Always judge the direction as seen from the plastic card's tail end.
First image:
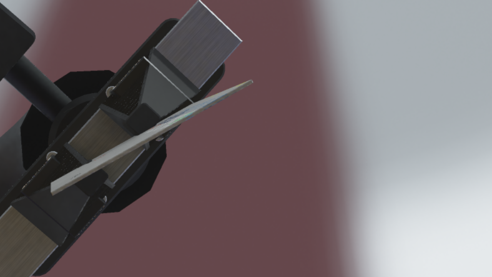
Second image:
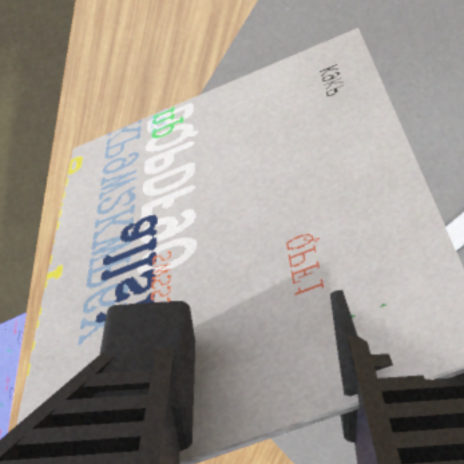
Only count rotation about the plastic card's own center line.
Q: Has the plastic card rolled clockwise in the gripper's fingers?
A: No

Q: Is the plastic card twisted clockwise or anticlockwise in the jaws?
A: Anticlockwise
